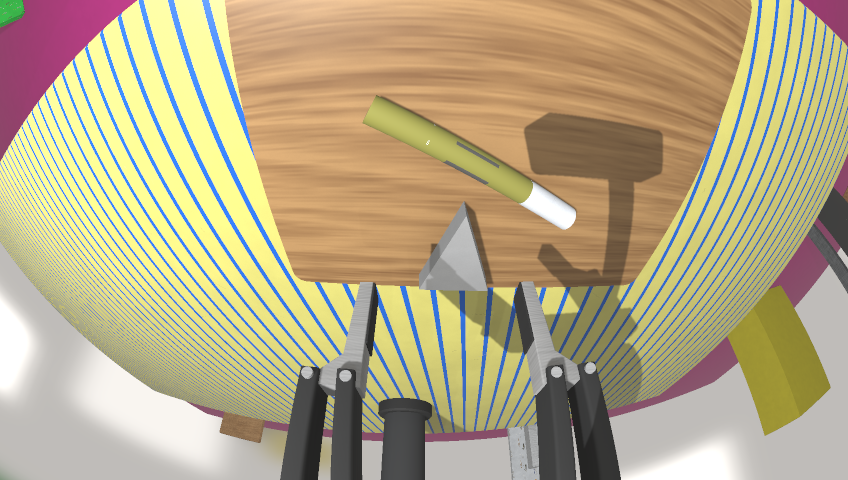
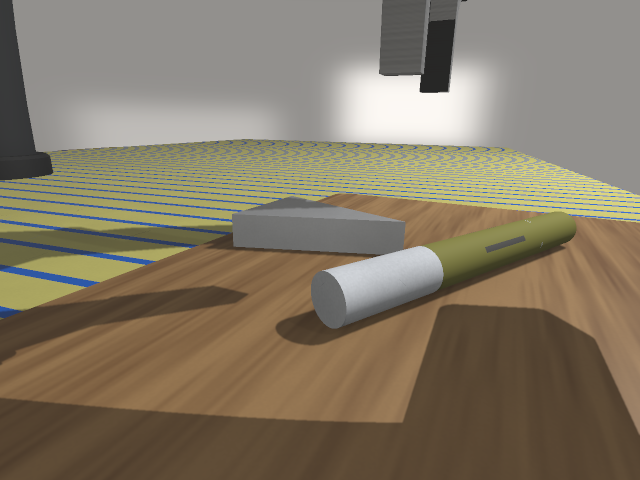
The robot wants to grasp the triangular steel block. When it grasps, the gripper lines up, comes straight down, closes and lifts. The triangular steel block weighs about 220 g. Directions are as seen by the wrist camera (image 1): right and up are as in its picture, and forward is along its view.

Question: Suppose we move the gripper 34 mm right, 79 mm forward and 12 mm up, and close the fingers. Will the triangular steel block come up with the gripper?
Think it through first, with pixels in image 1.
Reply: Open fingertips: [440, 257] and [529, 257]
Their height above the table: 4 mm
Way in: a finger hits the triangular steel block at [439, 274].
Answer: No
